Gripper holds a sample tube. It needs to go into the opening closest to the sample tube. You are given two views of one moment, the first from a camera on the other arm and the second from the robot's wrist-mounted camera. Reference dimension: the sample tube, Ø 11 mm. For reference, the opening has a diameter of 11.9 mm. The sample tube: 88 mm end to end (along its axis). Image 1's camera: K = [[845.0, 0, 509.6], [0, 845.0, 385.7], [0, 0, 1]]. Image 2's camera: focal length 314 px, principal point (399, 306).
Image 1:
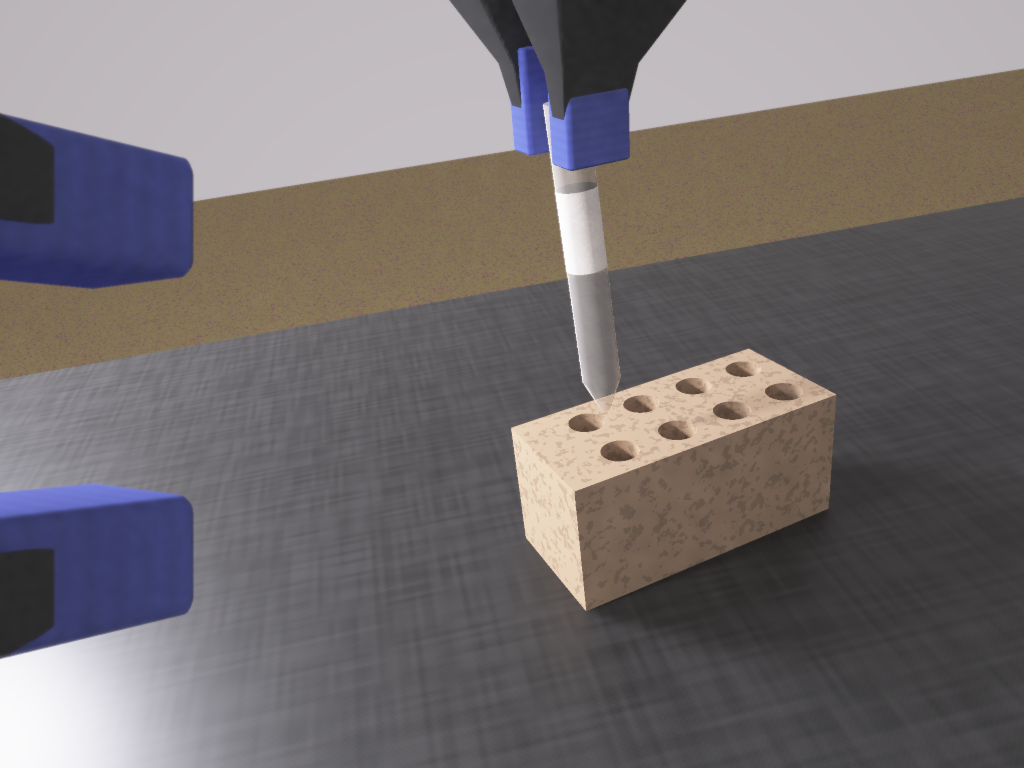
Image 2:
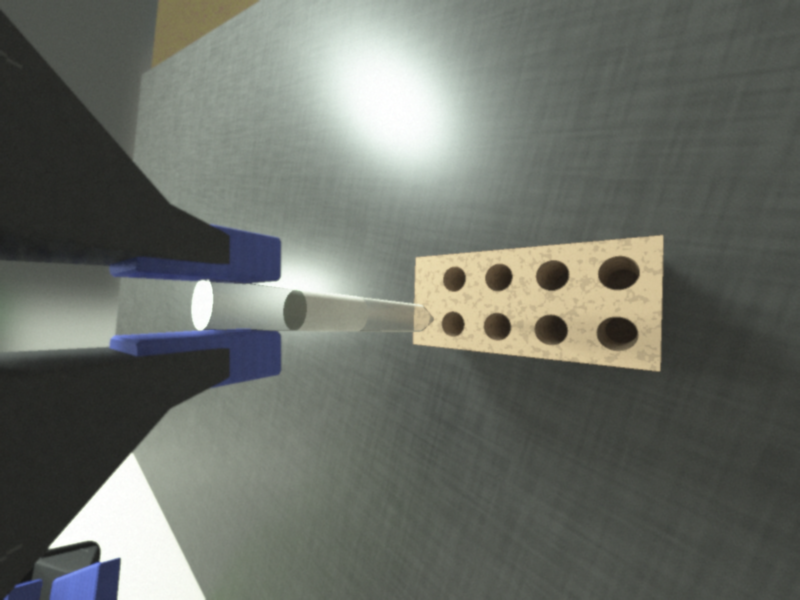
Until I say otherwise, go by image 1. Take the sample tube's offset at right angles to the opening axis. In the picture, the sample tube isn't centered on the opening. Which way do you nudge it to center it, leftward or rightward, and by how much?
Rightward, 3.4 mm
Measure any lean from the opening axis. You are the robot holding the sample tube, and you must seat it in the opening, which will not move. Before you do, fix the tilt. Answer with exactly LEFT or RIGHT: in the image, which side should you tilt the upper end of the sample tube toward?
RIGHT
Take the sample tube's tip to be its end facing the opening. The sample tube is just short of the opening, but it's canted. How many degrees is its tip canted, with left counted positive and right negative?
-3°
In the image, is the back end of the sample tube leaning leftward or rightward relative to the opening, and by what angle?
Leftward, 3°
